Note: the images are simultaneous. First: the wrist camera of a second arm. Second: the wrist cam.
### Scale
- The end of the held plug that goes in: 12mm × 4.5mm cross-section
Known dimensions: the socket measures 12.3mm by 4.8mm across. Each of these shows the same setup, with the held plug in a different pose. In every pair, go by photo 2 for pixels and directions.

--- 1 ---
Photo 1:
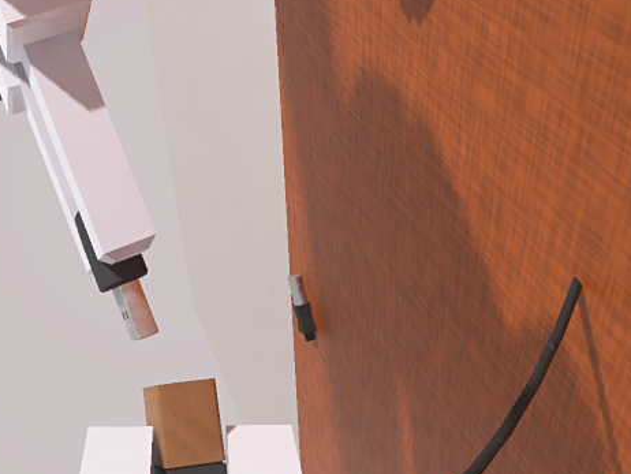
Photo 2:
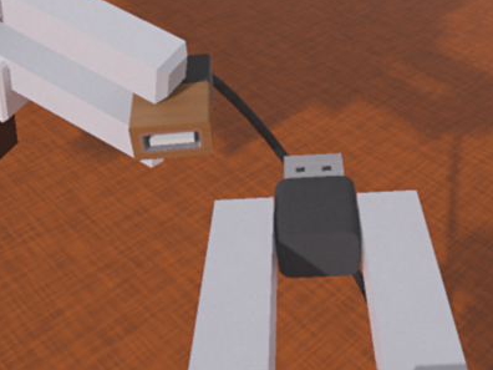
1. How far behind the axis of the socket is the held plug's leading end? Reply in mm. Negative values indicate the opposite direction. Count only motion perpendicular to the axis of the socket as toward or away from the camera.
-2

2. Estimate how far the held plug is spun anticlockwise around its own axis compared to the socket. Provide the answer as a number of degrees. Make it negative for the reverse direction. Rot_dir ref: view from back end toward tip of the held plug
1

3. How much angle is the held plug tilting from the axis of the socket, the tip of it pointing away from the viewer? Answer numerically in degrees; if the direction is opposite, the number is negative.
16

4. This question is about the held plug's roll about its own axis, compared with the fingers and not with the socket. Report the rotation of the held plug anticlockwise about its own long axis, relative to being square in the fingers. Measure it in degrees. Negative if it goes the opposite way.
0
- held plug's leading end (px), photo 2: [313, 163]
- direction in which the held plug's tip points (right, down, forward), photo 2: [0.02, -0.31, 0.95]

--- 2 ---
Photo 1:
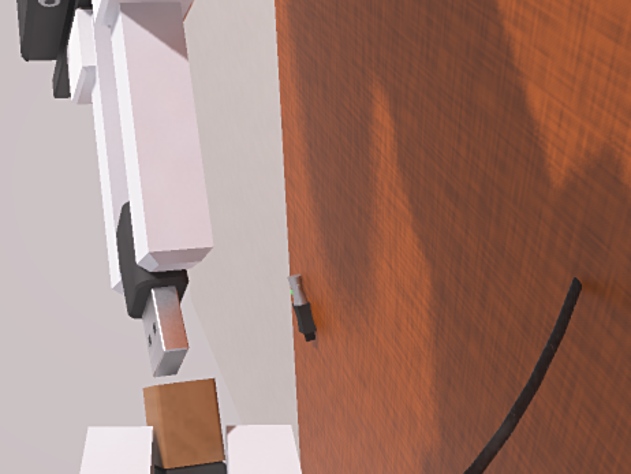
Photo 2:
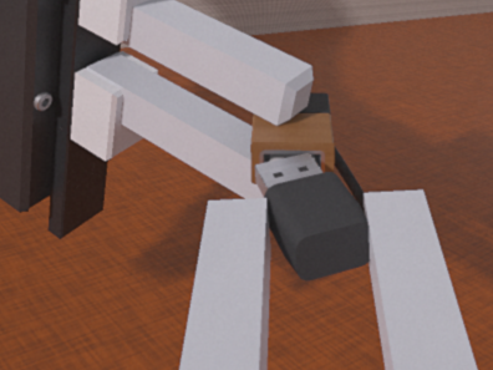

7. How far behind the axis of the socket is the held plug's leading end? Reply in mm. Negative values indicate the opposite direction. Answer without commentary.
-1

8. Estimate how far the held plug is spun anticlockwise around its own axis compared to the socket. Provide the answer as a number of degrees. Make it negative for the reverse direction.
4

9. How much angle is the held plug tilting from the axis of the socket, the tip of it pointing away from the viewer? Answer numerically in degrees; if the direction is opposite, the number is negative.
2

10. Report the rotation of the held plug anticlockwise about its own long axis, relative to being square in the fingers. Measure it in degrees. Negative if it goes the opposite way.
0
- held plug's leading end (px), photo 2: [282, 167]
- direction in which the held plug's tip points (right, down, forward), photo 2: [-0.30, -0.27, 0.91]
